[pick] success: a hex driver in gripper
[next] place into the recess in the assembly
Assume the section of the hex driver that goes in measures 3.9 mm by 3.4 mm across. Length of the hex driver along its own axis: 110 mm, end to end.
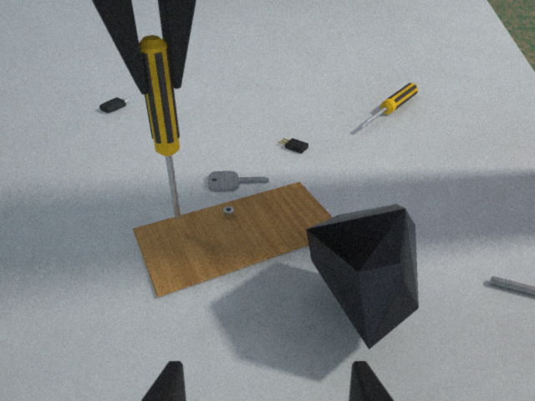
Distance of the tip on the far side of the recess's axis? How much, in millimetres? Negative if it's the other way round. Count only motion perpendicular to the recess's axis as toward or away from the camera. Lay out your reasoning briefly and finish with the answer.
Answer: Tip at (177,217), recess at (228,209)
Gap along the axis ≈ 6.6 mm
Pushed straight in, it lands at (179,225)
Its miss has a component of 11.2 px toward the camera
Scale that way ≈ 1.0 px/mm
Offset = 11.2 / 1.0 = 11.2 mm
Answer: -11.2
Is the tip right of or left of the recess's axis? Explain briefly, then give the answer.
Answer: Tip at (177,217), recess at (228,209)
Gap along the axis ≈ 6.6 mm
Pushed straight in, it lands at (179,225)
Its miss has a component of 50.8 px left
Scale that way ≈ 1.56 px/mm
Offset = 50.8 / 1.56 = 32.6 mm
Answer: Left
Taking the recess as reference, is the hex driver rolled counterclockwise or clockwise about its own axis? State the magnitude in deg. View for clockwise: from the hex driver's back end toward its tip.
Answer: Can't tell exactly from this view: somewhere between 48° clockwise and 14° counterclockwise. I'd look again from closer, or from another side.
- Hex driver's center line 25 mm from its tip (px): (173,185)
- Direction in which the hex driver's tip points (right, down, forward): [-0.02, 0.78, 0.62]
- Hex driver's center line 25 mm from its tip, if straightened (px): (173,185)
